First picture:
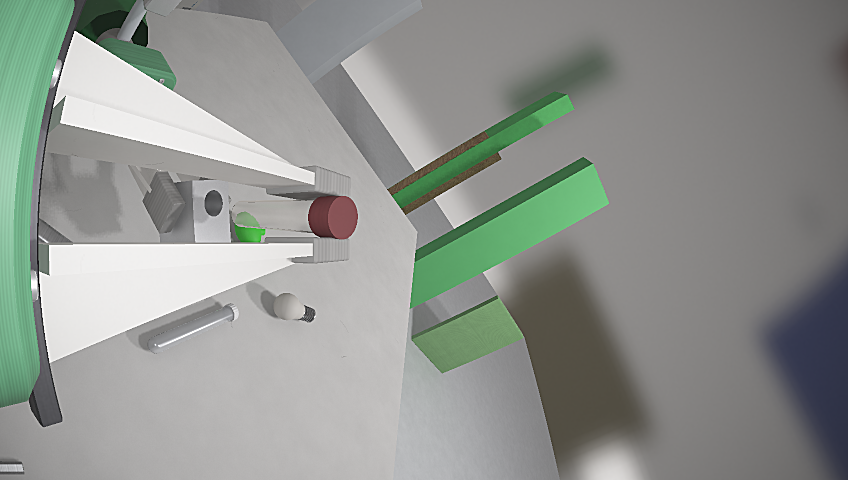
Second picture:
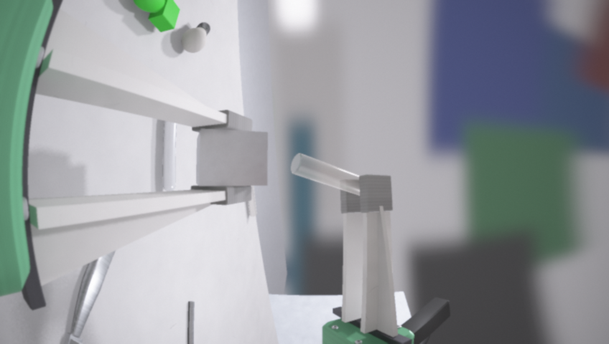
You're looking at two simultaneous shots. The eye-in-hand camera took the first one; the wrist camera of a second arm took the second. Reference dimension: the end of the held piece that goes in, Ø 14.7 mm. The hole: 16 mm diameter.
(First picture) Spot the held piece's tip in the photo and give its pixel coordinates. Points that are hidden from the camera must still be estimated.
(241, 213)

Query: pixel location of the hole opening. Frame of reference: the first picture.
(213, 203)

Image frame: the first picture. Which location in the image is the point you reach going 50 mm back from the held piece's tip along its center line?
(295, 215)

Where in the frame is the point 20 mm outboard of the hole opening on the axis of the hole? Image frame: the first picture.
(236, 202)

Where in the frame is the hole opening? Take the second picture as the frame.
(260, 157)

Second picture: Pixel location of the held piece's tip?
(295, 163)

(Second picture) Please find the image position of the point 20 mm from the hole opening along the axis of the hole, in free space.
(290, 157)

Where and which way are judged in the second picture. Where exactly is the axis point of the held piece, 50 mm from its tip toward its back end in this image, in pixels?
(352, 183)

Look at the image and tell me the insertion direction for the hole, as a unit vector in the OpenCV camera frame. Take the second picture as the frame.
[-0.90, -0.01, -0.44]

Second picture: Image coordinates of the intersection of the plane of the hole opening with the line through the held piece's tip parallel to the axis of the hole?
(257, 162)

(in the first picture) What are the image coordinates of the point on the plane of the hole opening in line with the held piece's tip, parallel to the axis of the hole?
(210, 214)

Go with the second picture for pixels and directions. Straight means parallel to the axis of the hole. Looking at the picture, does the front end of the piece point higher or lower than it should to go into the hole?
higher

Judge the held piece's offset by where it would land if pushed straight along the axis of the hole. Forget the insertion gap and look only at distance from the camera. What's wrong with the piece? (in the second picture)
Too far from the camera.

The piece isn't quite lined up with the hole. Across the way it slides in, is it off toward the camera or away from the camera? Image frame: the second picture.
away
